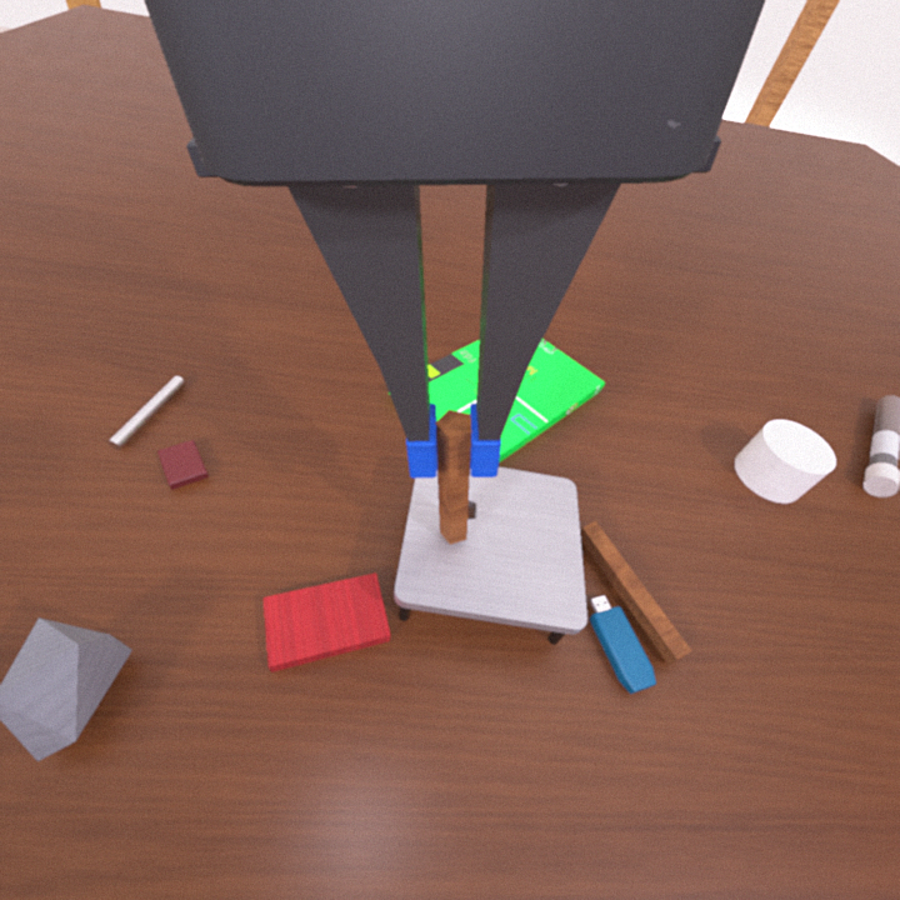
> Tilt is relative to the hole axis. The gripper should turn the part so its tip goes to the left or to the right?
So the tip goes to the left.

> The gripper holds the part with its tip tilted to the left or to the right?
The tip is tilted to the right.

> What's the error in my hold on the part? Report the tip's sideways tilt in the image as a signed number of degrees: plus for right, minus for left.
8°

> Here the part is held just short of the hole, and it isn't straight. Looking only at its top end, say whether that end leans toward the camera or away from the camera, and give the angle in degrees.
Toward the camera, 3°

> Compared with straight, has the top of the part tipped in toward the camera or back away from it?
It has tipped 3 degrees in toward the camera.

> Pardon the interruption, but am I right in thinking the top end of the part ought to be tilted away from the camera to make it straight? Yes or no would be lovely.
Yes

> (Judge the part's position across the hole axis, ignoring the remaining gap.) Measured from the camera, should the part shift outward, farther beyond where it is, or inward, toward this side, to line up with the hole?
Outward

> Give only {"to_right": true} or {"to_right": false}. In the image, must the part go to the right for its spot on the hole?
{"to_right": true}

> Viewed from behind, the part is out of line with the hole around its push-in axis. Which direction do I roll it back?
Clockwise
